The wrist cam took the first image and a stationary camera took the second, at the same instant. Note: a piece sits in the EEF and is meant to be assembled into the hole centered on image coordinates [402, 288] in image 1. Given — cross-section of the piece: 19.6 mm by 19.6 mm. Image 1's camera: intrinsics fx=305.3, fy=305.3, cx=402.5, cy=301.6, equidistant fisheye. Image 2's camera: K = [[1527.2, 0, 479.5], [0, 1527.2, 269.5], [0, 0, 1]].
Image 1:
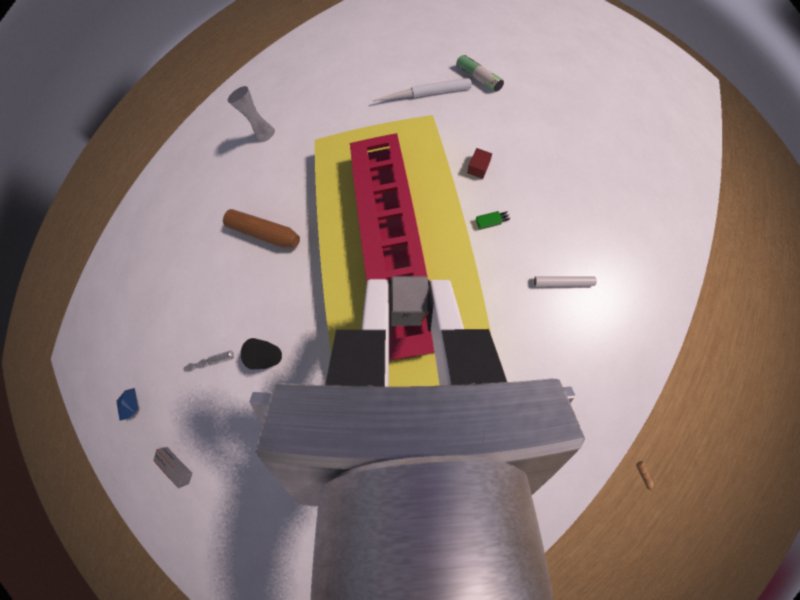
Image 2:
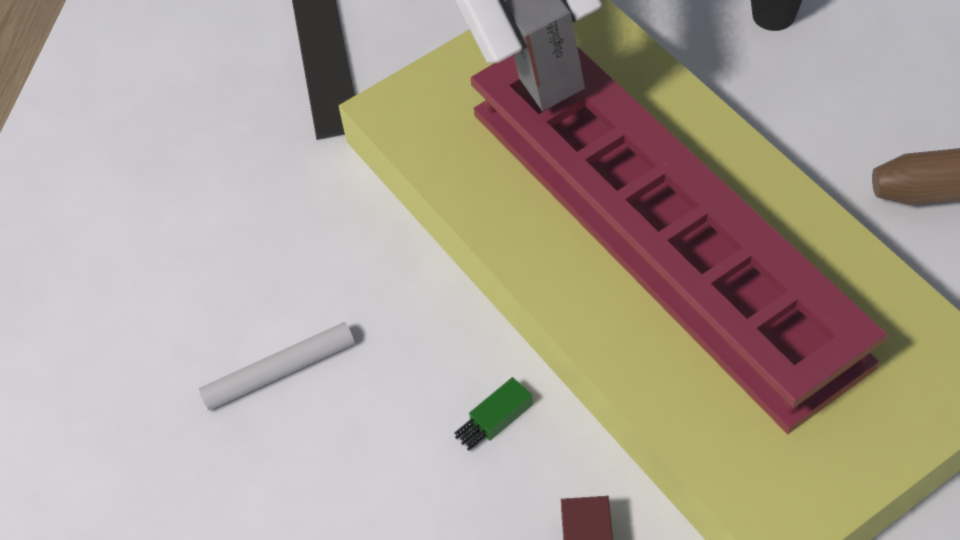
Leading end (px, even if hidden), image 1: [405, 311]
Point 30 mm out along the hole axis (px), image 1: [397, 276]
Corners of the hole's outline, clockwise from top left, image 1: [386, 277], [413, 272], [418, 299], [390, 304]
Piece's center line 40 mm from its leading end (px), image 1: [409, 298]
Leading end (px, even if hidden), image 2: [552, 84]
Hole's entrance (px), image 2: [581, 124]
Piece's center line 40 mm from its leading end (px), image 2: [538, 22]
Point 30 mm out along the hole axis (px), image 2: [580, 74]
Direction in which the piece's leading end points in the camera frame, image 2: [0.17, 0.49, 0.86]
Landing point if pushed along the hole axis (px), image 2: [552, 96]
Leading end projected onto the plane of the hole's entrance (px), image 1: [406, 313]
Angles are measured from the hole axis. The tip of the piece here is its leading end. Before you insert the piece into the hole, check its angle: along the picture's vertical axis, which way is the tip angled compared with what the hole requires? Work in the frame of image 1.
Down
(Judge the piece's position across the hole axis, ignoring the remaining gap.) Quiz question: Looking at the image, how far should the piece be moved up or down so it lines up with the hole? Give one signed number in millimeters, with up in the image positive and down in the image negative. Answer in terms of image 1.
+18.6 mm
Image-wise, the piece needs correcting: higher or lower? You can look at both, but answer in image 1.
Higher
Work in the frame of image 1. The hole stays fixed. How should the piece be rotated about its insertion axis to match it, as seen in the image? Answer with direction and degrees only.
counterclockwise 9.0 degrees
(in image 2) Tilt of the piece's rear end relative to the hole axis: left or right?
Left
